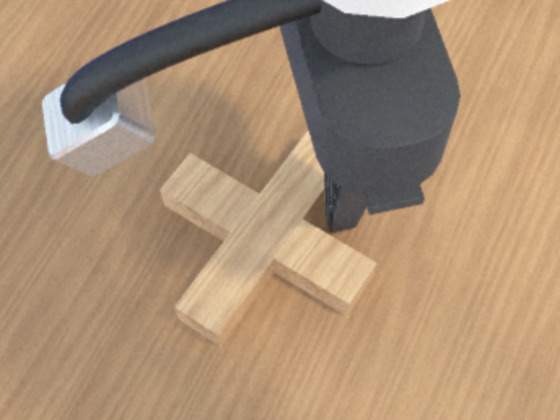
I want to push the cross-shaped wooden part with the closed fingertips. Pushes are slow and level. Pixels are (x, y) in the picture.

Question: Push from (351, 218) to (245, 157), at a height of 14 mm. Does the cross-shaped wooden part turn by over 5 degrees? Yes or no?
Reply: Yes

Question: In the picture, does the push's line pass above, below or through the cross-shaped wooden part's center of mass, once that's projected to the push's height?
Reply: Above it

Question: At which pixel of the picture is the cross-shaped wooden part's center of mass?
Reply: (267, 233)

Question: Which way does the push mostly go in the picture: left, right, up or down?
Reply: left
